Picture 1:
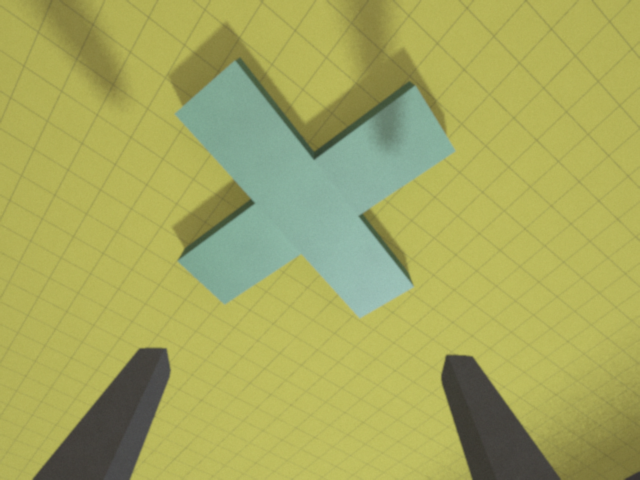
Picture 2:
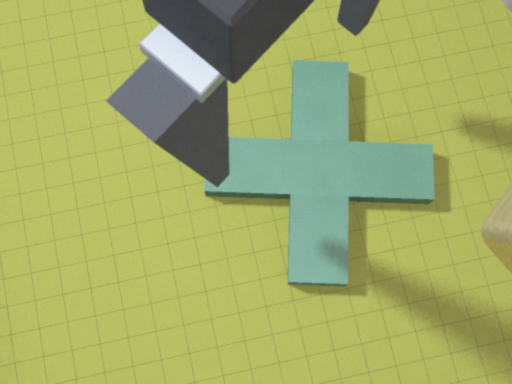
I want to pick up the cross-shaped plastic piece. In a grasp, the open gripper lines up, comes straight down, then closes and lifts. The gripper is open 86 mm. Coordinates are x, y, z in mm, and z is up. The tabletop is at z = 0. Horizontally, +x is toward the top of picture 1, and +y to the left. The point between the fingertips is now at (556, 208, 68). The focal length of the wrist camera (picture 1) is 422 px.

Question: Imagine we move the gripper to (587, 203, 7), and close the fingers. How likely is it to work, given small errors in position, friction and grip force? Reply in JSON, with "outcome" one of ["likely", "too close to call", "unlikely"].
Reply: {"outcome": "likely"}

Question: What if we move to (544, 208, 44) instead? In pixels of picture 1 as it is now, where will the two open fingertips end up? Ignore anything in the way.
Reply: (194, 334) and (422, 340)

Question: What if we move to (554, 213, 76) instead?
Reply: (145, 383) and (432, 389)

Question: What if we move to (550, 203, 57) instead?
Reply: (198, 349) and (449, 355)

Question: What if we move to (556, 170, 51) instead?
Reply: (293, 322) and (538, 328)
